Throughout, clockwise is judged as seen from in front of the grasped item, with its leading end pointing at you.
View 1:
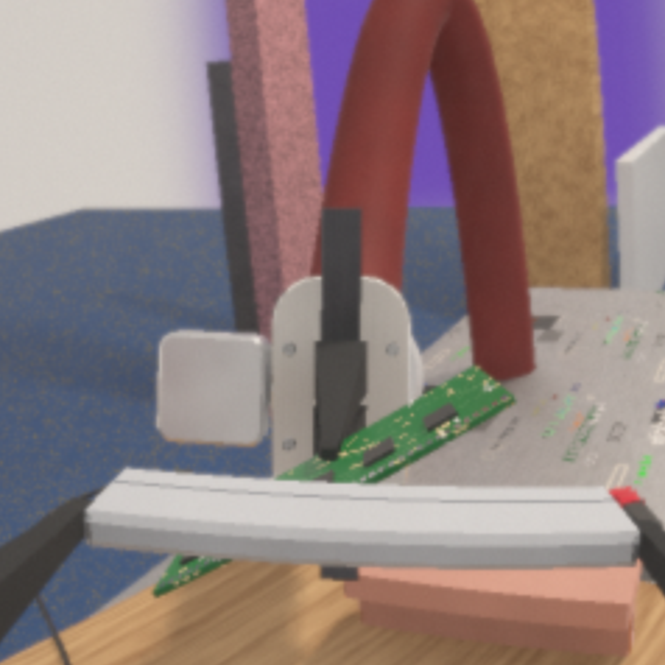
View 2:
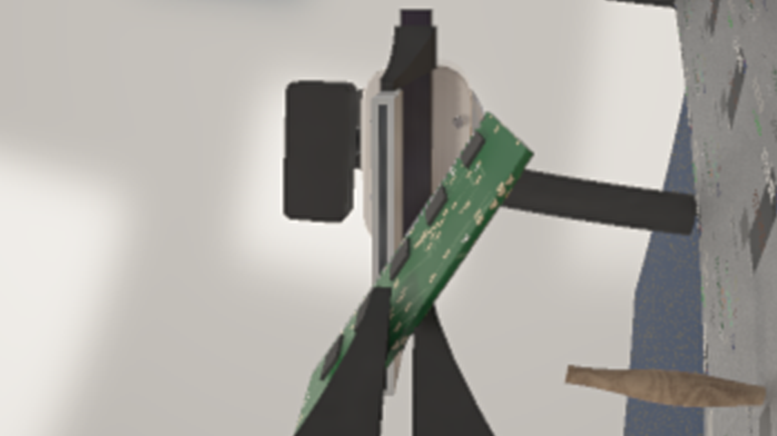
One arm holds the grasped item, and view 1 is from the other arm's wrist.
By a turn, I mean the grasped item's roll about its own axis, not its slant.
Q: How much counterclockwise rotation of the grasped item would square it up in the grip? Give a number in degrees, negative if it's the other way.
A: -30
